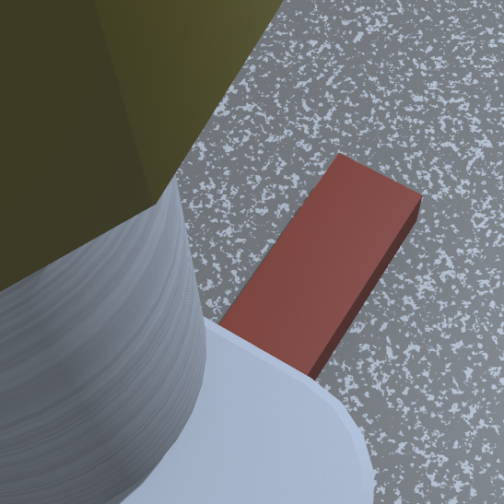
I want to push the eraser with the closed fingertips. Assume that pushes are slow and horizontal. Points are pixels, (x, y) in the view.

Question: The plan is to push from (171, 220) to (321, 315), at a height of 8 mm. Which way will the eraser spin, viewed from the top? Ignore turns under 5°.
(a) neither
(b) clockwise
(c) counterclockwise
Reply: c
